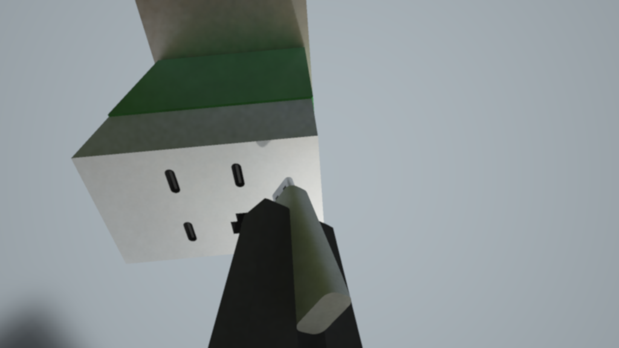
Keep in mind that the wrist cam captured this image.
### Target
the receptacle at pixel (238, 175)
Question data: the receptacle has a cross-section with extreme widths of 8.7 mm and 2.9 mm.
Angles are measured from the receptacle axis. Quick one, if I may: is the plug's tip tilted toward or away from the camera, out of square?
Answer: Away
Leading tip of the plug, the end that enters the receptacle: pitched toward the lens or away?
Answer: Away
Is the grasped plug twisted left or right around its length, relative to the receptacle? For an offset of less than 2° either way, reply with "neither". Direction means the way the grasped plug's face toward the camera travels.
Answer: right
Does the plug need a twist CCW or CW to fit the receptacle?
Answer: It needs a 41.4° twist CCW.
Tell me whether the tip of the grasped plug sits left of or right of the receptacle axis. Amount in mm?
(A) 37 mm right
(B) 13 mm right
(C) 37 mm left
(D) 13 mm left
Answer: B
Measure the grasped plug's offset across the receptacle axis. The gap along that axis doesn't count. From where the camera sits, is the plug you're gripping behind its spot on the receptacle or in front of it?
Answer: In front
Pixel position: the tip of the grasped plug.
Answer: (282, 187)
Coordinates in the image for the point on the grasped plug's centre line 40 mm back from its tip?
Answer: (321, 306)
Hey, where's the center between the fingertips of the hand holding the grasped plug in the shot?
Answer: (290, 217)
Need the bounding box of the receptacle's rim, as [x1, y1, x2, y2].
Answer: [231, 163, 244, 187]
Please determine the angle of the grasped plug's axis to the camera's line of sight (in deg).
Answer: 36.7°
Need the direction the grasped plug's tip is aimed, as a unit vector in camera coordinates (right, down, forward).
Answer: [-0.25, -0.54, 0.81]
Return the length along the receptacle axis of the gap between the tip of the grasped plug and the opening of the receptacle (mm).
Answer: 8 mm
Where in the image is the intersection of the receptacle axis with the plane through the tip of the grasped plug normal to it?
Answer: (235, 192)
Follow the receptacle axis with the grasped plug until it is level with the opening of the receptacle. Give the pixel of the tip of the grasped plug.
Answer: (282, 171)
